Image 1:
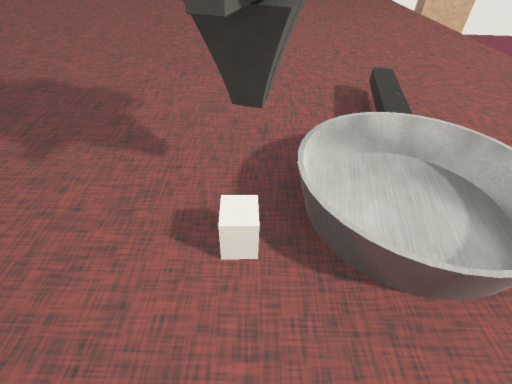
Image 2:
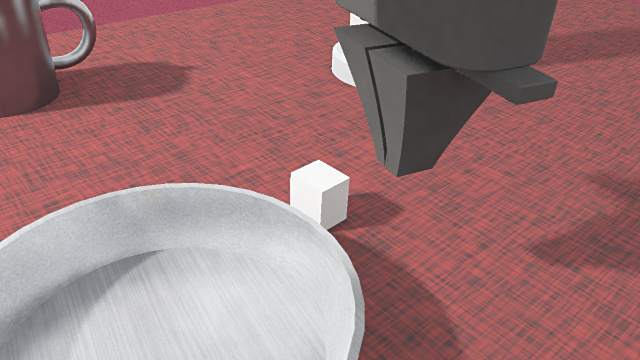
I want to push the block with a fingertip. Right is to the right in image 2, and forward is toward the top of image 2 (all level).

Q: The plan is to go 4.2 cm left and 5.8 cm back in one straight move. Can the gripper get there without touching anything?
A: Yes
